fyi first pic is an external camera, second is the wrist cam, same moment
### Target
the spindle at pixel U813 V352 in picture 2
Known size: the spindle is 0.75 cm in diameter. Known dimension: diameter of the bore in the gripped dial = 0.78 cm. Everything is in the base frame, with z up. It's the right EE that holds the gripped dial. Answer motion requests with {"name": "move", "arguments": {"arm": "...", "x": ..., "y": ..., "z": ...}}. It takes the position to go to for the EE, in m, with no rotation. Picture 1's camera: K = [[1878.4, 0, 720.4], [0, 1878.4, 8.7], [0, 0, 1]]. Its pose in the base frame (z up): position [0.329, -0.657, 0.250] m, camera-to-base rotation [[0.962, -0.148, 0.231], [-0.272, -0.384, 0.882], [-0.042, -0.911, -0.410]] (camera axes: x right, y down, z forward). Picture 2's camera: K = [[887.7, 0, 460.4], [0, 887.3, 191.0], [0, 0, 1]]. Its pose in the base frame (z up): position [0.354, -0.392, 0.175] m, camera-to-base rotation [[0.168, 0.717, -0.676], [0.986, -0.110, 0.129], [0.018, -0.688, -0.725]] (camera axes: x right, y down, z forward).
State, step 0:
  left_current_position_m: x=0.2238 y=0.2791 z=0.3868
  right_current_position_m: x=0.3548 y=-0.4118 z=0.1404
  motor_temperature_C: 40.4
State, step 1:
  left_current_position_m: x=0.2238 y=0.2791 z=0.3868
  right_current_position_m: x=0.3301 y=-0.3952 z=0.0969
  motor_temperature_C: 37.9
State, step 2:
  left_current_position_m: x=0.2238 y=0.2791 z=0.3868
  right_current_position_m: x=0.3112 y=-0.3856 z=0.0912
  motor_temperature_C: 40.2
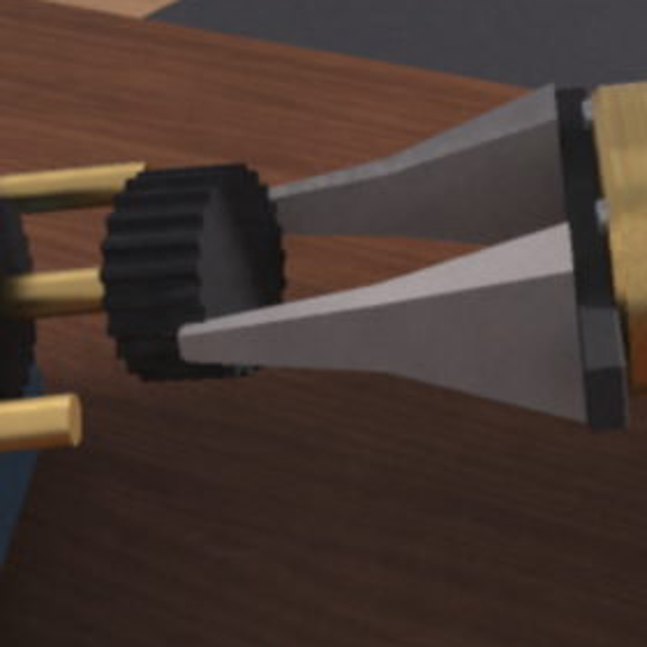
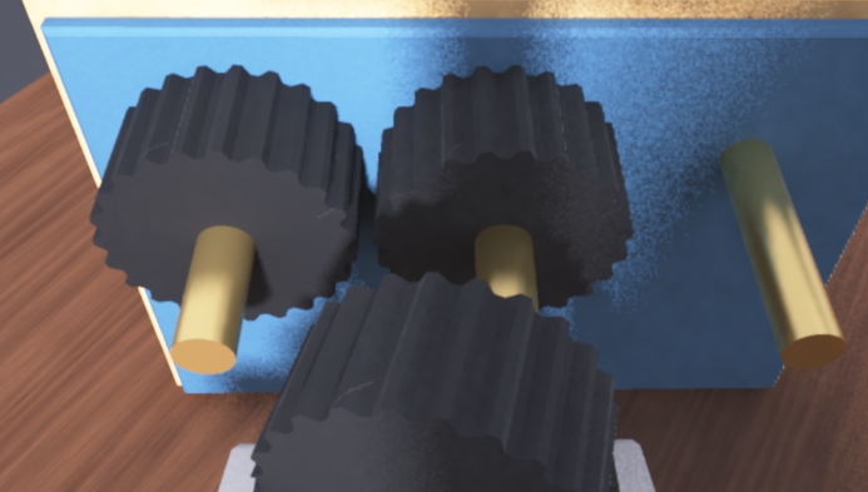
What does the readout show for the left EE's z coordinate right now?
0.3868 m
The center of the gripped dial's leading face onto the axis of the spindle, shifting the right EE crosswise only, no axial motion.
{"name": "move", "arguments": {"arm": "right", "x": 0.3175, "y": -0.3435, "z": 0.0856}}
